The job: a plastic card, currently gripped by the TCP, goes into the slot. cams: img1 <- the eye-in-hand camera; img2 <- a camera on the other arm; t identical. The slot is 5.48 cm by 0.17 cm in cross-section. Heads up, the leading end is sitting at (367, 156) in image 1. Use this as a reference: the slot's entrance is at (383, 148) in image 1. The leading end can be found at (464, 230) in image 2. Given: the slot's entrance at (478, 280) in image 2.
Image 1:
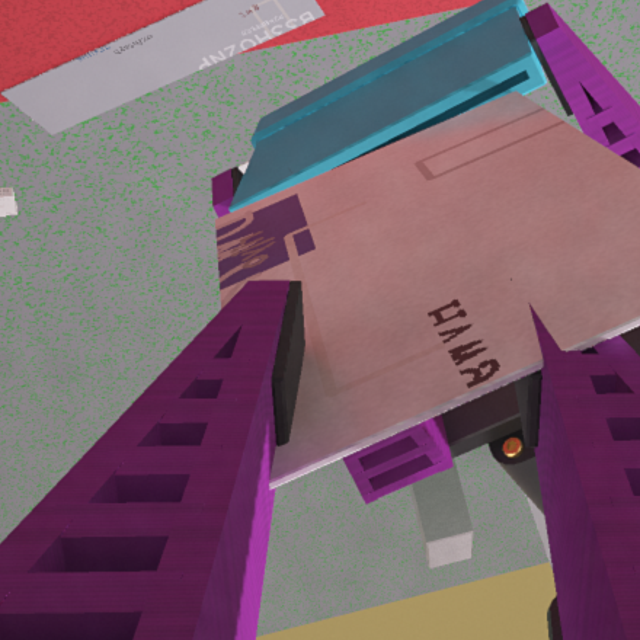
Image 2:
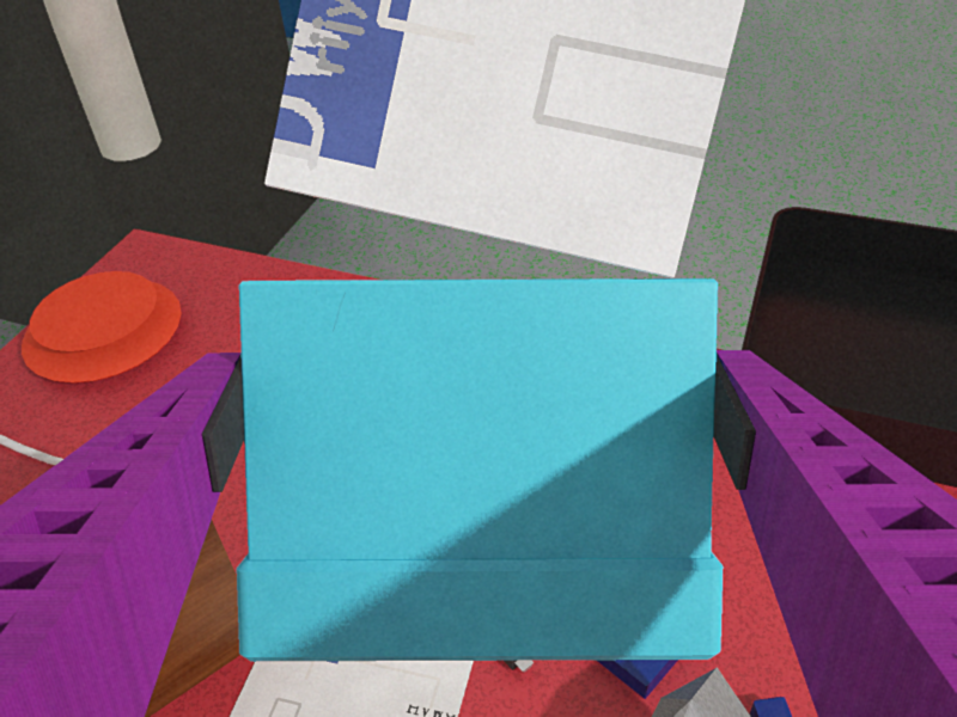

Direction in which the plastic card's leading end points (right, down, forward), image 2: [-0.22, 0.97, 0.11]
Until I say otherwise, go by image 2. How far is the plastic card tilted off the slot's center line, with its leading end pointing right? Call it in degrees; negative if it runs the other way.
-13.3
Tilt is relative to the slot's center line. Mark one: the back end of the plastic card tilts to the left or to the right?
right
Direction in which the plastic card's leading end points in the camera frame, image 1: [-0.20, -0.32, 0.92]
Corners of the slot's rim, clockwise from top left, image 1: (248, 212), (522, 71), (526, 80), (253, 219)
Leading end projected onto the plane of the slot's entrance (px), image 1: (369, 144)
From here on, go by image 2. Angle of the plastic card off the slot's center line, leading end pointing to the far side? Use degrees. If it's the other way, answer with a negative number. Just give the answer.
0.3
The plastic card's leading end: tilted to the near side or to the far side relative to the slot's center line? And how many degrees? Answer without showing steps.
Far side, 0.3°
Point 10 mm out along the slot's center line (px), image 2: (477, 200)
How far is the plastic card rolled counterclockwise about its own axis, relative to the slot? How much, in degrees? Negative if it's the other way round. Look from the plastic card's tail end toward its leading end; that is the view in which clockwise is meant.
-7.9
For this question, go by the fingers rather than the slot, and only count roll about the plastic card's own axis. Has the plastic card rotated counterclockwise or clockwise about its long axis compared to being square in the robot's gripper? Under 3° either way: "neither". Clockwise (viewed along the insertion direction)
Counterclockwise
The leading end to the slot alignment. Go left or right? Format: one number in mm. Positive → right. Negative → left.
1.7
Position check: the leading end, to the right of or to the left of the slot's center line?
Left
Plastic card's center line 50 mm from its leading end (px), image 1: (430, 252)
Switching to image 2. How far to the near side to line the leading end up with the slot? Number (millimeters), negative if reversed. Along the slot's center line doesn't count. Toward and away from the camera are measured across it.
1.7
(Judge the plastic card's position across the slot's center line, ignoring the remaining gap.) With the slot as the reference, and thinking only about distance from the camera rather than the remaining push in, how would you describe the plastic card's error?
Further from the camera than the target
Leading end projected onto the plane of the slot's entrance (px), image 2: (464, 279)
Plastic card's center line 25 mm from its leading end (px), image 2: (509, 33)
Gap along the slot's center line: 6.3 mm
